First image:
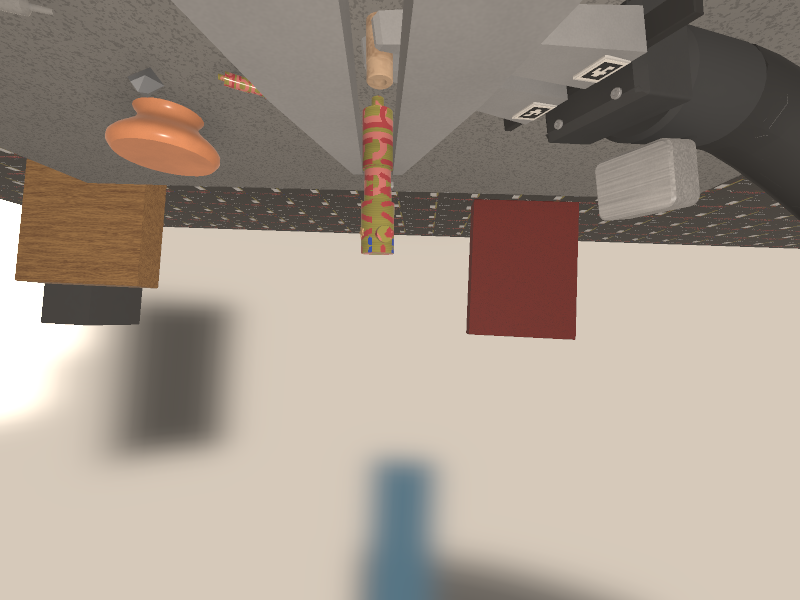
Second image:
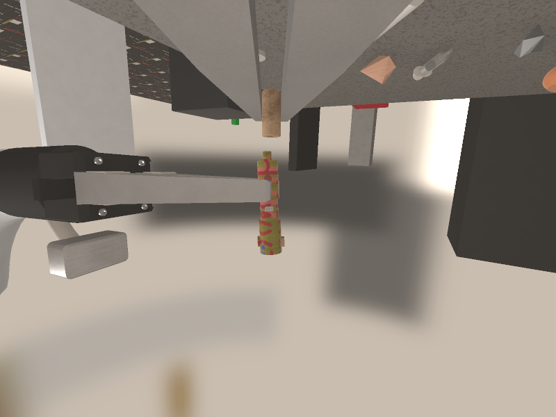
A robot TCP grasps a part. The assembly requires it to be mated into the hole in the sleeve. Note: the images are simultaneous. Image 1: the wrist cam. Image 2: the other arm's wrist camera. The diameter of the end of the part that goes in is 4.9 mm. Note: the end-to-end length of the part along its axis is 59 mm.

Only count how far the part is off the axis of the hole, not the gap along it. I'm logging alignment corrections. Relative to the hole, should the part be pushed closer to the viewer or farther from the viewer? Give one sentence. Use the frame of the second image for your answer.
It should be pushed closer to the viewer.
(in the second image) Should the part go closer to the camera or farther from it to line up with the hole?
Closer
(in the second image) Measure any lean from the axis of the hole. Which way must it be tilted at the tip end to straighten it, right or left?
right
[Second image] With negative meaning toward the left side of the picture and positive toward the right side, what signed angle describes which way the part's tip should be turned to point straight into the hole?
+2.4°
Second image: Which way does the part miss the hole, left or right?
left
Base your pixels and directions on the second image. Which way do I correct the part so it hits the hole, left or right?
right
